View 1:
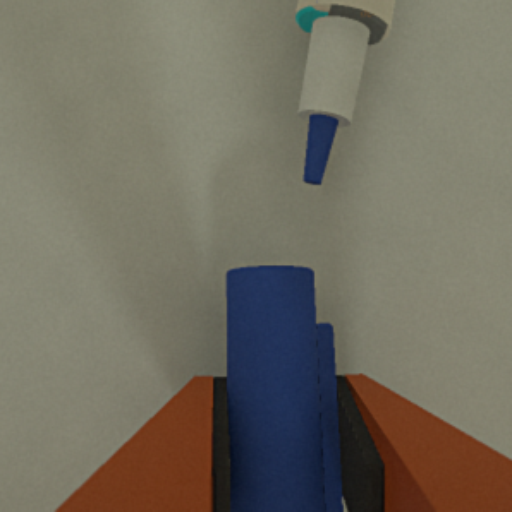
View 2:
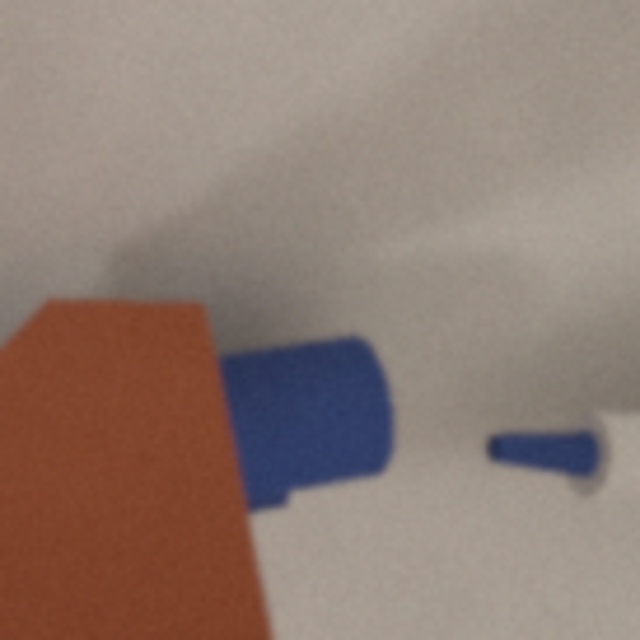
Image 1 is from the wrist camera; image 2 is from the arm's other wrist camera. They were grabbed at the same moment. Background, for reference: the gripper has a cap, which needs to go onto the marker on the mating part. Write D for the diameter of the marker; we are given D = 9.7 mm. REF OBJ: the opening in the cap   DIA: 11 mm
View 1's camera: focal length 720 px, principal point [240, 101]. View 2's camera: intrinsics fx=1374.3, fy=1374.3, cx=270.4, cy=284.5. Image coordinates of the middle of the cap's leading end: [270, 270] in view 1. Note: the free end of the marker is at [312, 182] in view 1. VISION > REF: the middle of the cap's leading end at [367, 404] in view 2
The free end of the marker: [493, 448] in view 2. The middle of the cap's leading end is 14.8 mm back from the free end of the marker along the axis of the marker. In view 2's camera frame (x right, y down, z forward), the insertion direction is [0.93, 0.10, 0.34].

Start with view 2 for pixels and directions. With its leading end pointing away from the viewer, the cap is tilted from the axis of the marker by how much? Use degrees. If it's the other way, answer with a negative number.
-4
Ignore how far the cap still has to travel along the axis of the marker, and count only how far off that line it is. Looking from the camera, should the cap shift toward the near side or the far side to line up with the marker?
Far side
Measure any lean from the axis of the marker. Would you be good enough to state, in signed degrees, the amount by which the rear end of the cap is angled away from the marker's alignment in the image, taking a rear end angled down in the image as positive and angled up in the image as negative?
+13°
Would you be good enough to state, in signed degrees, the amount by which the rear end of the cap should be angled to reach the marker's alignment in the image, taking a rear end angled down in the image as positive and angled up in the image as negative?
-13°
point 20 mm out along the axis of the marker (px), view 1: [287, 310]
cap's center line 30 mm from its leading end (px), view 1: [275, 488]
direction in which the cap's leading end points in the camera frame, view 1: [-0.01, -0.94, 0.34]
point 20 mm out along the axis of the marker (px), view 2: [306, 435]
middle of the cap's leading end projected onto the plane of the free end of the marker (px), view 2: [505, 415]
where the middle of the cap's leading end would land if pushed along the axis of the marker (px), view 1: [288, 177]
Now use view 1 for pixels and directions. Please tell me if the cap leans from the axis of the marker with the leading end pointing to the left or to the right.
left
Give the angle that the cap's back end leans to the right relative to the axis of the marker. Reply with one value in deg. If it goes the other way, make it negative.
+13
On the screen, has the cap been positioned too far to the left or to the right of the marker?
It has been positioned too far to the left.
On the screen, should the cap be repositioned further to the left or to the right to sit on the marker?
It should be repositioned further to the right.
